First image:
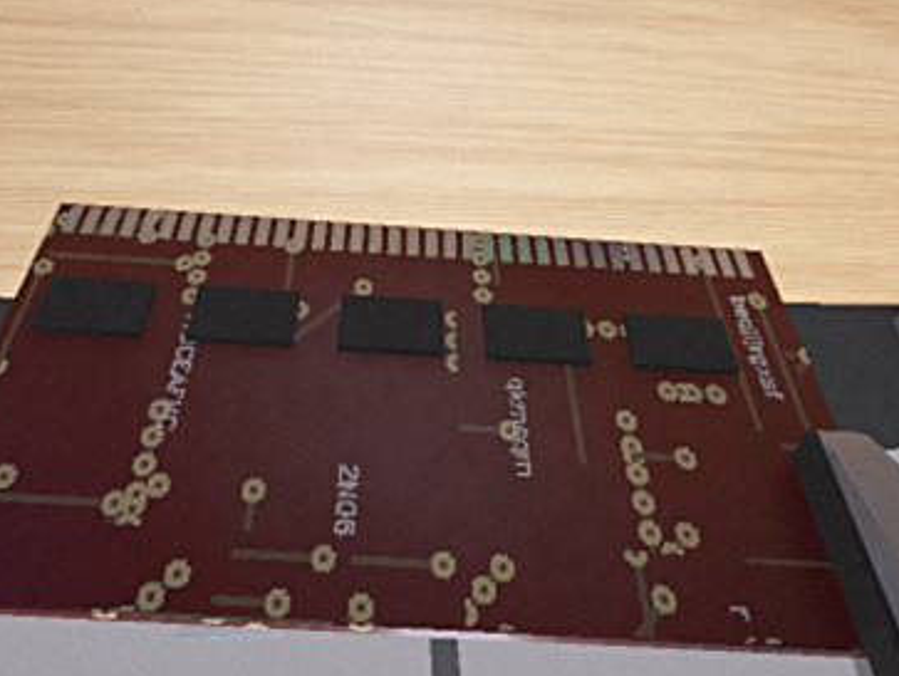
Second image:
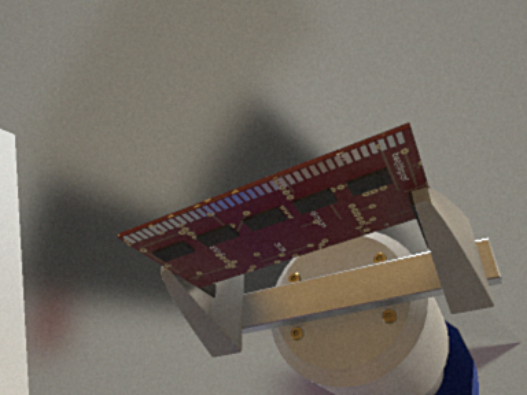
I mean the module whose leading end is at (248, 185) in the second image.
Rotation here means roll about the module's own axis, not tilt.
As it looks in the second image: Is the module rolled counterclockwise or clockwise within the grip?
counterclockwise
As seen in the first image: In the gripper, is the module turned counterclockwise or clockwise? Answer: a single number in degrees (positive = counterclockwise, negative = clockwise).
-4
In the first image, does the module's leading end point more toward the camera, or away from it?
away
